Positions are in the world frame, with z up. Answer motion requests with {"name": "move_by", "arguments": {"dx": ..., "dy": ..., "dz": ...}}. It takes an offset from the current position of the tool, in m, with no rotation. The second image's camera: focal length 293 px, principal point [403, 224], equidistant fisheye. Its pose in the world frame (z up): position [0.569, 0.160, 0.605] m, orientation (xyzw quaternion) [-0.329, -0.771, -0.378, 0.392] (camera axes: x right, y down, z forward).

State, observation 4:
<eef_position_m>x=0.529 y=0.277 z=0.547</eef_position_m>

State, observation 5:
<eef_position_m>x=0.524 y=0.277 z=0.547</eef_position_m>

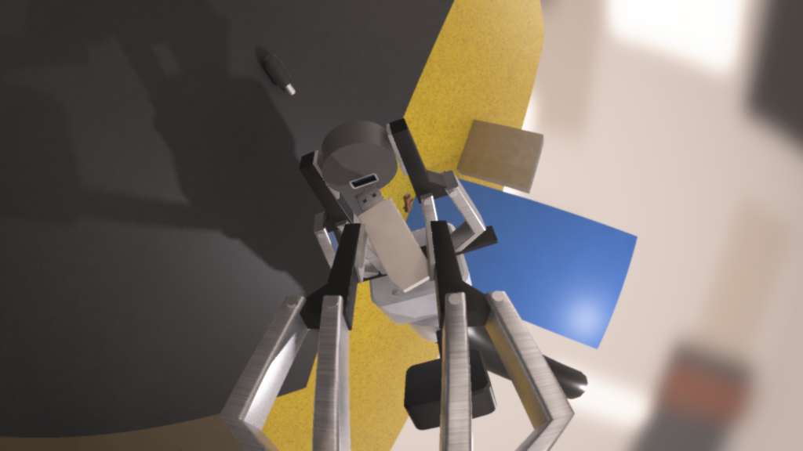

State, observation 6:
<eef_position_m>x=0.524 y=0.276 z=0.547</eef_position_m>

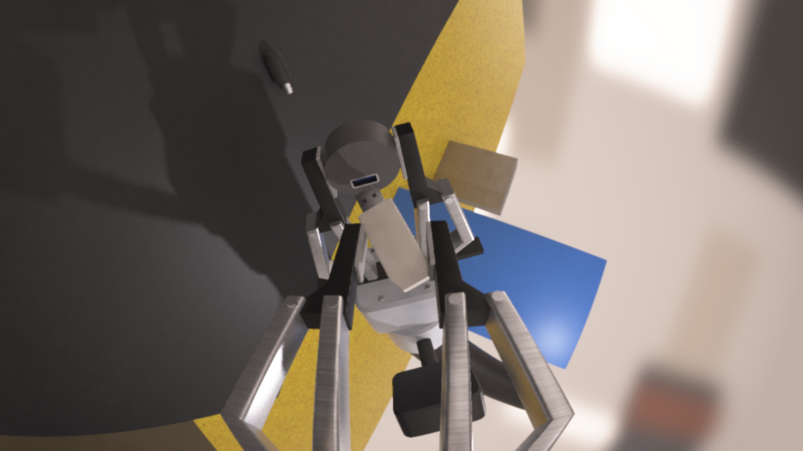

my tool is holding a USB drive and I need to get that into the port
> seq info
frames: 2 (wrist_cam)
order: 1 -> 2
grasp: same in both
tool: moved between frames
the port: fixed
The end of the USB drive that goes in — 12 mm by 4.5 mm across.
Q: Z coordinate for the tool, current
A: 0.547
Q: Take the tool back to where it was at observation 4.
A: {"name": "move_by", "arguments": {"dx": 0.005, "dy": 0.001, "dz": 0.000}}
